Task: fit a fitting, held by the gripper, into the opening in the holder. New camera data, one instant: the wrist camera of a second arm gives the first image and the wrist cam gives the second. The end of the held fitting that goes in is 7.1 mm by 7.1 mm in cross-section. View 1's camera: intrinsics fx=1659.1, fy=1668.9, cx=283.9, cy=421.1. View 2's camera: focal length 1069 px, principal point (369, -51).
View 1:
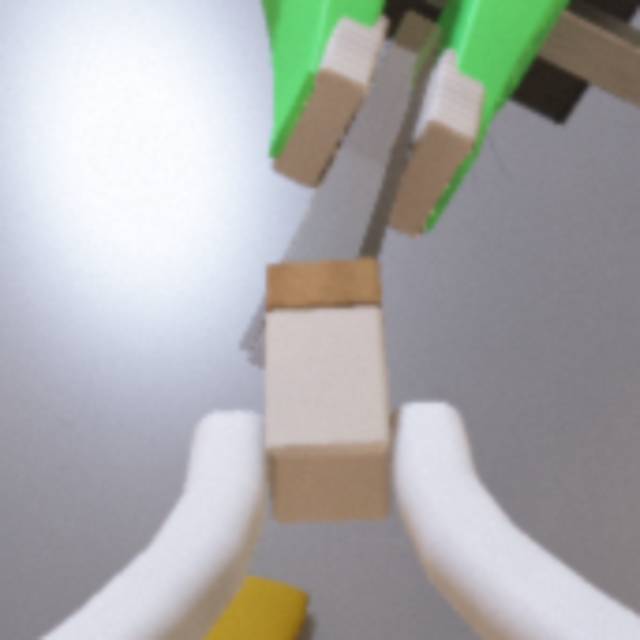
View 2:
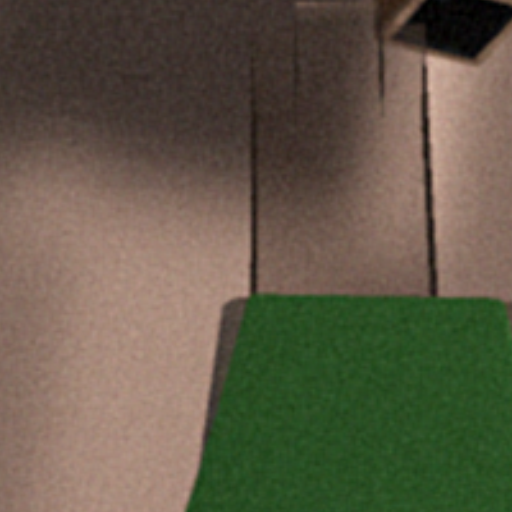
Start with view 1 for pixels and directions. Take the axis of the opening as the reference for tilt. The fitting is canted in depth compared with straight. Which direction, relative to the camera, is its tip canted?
Toward the camera

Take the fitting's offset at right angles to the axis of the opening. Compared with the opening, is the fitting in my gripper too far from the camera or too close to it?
It's too far from the camera.

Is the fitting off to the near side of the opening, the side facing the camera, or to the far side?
far

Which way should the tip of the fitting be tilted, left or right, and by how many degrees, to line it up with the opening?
Right, 15.2 degrees

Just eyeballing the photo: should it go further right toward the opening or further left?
It should go further right.

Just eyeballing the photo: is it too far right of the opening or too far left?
It's too far left.

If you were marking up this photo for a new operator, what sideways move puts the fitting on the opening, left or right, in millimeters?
Right, 3.8 mm
